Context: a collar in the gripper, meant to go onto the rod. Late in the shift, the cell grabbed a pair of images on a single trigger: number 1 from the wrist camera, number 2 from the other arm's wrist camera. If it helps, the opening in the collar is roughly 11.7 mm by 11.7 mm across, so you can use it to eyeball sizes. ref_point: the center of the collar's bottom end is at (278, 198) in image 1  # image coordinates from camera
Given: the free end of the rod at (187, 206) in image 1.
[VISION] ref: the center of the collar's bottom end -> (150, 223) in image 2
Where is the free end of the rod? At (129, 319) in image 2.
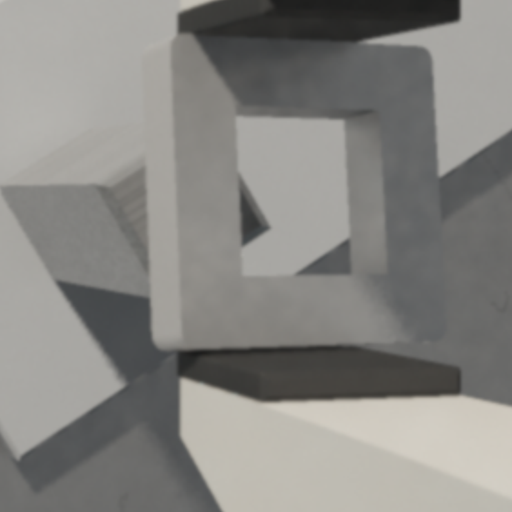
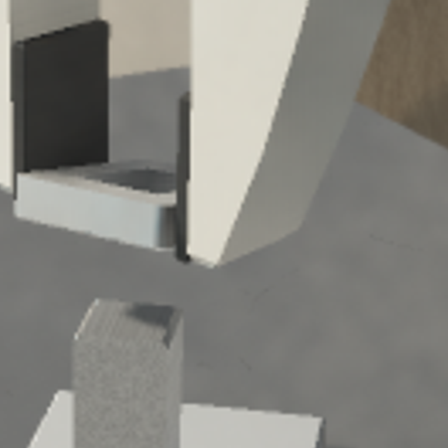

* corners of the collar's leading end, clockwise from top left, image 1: (139, 44), (395, 57), (410, 343), (150, 351)
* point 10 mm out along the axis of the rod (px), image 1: (228, 207)
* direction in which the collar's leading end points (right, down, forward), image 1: [-0.45, 0.11, 0.89]
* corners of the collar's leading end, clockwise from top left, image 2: (11, 217), (142, 199), (286, 230), (158, 252)
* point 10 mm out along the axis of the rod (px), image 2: (131, 235)
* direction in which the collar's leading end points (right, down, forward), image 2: [-0.07, 0.97, 0.23]
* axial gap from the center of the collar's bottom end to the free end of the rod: 10.1 mm
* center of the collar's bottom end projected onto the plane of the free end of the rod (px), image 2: (148, 307)
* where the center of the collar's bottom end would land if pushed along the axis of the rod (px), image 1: (233, 197)
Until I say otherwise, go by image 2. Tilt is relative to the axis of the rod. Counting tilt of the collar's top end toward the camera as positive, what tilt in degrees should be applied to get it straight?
11°
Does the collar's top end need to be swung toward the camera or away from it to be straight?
The top end needs to be swung toward the camera.
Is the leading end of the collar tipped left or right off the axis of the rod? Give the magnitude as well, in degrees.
left, 2°
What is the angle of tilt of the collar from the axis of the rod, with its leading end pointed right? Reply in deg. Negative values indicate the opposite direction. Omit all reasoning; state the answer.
-2
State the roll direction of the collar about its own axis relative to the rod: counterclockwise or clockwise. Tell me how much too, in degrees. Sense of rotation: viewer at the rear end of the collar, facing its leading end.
clockwise, 31°
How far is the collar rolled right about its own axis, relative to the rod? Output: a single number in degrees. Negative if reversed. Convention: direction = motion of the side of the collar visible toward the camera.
-31
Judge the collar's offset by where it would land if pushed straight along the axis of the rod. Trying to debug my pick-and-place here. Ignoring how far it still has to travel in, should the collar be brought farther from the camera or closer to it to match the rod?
Closer
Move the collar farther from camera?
No
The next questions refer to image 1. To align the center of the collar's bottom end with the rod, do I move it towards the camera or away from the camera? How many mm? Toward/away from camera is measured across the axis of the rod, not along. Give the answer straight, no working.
towards, 3.7 mm
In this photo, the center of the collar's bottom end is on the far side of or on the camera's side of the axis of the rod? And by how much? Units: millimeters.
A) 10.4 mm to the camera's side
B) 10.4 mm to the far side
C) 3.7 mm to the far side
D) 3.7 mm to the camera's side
C
